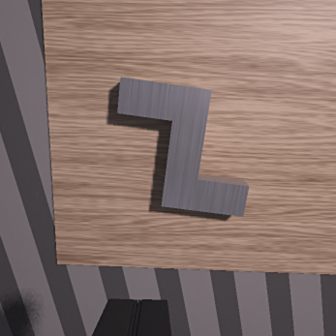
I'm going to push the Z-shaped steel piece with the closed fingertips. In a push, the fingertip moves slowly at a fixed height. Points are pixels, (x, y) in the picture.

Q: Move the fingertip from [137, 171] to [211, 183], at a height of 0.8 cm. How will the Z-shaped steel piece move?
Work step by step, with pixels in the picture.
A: In the picture, it goes mostly right.
The center of mass is at [184, 148].
The push's line passes below the center of mass.
Pushing right, below the center of mass, turns it counterclockwise.
Answer: It slides, and turns counterclockwise by about 35° (seen from above).
